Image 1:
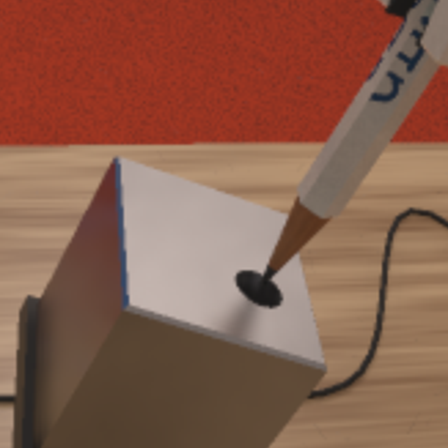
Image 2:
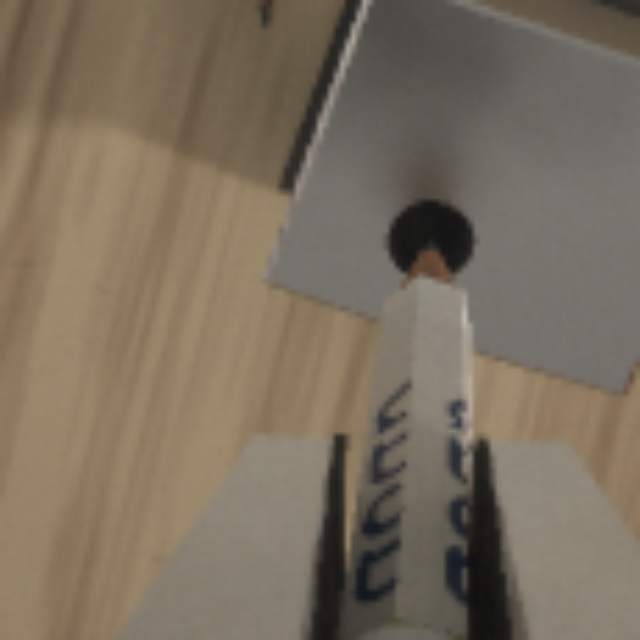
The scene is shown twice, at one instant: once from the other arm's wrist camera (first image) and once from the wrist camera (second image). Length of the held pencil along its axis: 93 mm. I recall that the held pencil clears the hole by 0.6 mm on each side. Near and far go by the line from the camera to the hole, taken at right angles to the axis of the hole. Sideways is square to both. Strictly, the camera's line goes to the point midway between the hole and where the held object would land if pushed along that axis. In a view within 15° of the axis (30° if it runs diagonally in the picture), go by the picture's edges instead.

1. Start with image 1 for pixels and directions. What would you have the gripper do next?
It's lined up and straight, so slide it straight in.
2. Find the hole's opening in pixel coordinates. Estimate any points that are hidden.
(258, 288)
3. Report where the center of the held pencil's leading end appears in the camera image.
(261, 285)
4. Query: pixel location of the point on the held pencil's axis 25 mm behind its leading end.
(323, 194)
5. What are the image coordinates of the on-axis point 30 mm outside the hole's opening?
(332, 176)
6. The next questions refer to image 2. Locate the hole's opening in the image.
(430, 241)
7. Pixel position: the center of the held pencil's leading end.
(430, 244)
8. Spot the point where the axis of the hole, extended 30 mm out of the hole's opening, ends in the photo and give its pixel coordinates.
(431, 339)
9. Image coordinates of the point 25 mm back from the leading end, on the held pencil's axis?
(427, 323)
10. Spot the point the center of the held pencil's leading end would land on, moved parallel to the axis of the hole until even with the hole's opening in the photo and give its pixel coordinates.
(430, 241)
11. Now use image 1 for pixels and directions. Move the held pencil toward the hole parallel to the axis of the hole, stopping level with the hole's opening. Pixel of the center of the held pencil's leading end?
(259, 288)
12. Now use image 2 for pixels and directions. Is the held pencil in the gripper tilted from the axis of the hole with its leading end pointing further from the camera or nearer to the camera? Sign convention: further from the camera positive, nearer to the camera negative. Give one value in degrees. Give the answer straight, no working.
0
